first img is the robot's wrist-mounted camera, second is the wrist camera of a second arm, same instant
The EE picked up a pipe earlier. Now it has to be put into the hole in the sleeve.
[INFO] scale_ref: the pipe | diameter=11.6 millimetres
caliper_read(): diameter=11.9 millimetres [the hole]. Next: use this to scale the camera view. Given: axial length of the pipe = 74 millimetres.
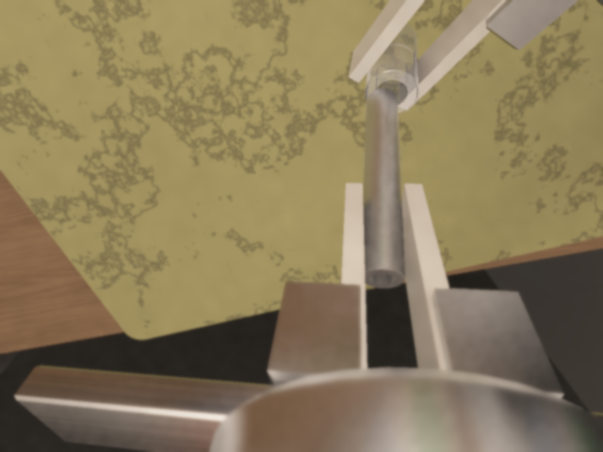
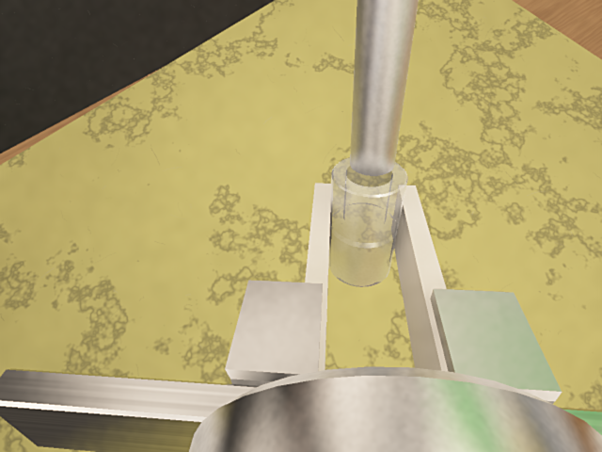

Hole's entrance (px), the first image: [391, 94]
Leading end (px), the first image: [381, 101]
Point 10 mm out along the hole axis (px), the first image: [390, 111]
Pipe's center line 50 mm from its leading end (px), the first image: [382, 206]
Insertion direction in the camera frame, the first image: [0.16, -0.83, 0.54]
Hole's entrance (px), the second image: [369, 173]
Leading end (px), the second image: [371, 163]
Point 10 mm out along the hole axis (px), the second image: [373, 137]
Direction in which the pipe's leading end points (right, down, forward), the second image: [0.05, 0.73, 0.68]
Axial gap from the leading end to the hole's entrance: 0.4 mm
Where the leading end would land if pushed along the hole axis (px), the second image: [371, 164]
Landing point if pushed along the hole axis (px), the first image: [381, 101]
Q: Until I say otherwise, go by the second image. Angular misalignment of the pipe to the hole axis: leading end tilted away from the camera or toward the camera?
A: Away
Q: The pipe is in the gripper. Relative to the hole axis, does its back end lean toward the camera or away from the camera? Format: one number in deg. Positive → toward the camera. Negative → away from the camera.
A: 2
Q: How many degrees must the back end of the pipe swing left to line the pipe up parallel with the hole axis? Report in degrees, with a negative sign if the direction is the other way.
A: -1
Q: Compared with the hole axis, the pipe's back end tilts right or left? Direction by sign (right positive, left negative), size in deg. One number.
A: -1
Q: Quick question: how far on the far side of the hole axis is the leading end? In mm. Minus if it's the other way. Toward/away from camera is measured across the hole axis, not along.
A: 4.4
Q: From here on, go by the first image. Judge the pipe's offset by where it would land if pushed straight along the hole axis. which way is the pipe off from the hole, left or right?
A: left
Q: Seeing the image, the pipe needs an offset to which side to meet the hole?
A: The right
